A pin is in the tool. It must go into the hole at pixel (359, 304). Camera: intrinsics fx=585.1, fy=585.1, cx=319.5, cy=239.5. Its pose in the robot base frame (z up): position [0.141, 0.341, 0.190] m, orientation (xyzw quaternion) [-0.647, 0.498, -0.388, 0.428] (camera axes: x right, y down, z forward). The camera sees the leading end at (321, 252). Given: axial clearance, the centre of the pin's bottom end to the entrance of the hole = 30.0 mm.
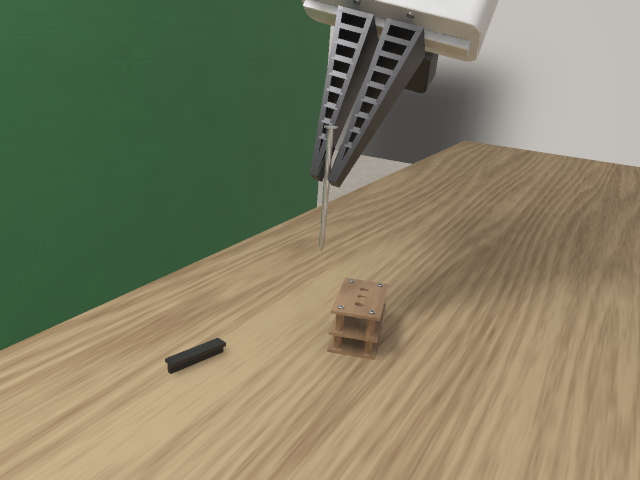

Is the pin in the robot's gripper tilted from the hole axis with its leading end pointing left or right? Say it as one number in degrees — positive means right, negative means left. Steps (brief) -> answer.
Leading end at (321, 252)
50 mm back along its center line: (327, 174)
If it were straight, that would be at (327, 174)
The difference has a component of 0.3 px left
At about 1.65 px/mm, that's 0.3 / 1.65 = 0.2 mm
Its top leans asin(0.2 / 50) = 0° that way
Final answer: 0

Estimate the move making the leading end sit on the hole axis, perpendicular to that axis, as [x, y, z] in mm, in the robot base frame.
[-3.3, -28.0, 0.0]

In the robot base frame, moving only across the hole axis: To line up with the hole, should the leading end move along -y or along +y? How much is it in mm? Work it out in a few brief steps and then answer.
Move right ≈ 27.3 mm, along [0.14, -0.99, 0.00]
Move farther from the camera ≈ -7.1 mm, along [0.99, 0.14, 0.00]
y: 27.3 × -0.99 + -7.1 × 0.14 = -28.0 mm
Final answer: 28.0 mm -y

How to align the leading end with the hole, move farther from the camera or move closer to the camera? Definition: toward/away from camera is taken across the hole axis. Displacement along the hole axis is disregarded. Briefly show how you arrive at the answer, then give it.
Leading end at (321, 252), hole at (359, 304)
Gap along the axis ≈ 30.0 mm
Pushed straight in, it lands at (317, 295)
Its miss has a component of 4.7 px farther from the camera
Scale that way ≈ 0.66 px/mm
Offset = 4.7 / 0.66 = 7.1 mm
Final answer: closer

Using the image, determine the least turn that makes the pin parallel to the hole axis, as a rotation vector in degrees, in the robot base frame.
[0, -2, 0]

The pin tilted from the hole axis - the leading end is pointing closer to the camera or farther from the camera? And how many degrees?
2 deg closer

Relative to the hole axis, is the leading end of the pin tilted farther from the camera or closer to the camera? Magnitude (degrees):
2 deg closer

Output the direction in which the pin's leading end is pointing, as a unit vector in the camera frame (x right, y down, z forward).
[-0.07, 0.95, 0.30]
